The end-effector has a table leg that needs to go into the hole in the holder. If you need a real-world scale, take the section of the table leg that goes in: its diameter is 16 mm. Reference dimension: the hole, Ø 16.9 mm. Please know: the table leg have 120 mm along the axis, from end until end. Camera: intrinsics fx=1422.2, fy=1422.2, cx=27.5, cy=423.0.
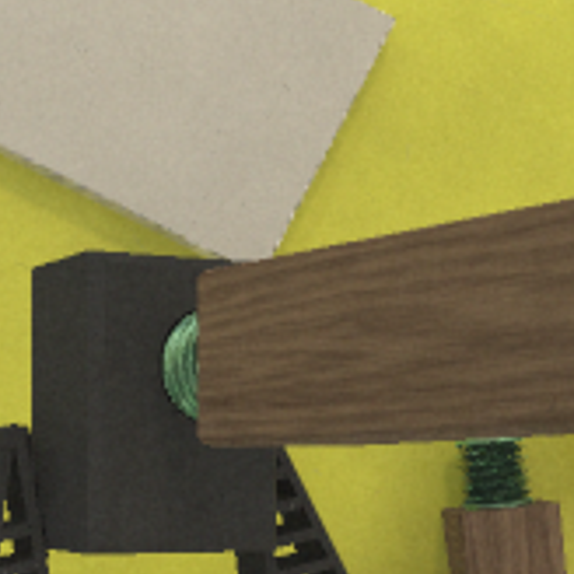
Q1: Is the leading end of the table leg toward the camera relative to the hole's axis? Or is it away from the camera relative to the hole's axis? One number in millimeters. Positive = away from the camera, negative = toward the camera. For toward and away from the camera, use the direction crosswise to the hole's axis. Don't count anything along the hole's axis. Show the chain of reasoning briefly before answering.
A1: Tip at (209, 367), hole at (210, 366)
Gap along the axis ≈ 6.0 mm
Pushed straight in, it lands at (188, 370)
Its miss has a component of 22.6 px toward the camera
Scale that way ≈ 6.12 px/mm
Offset = 22.6 / 6.12 = 3.7 mm
Answer: -3.7
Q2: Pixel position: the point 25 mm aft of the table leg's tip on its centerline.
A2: (313, 355)
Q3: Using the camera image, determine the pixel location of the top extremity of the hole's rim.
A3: (204, 307)
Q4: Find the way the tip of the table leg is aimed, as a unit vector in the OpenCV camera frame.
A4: [-0.39, 0.02, 0.92]
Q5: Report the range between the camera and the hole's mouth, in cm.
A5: 20.5 cm
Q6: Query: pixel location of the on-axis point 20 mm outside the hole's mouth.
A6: (288, 356)
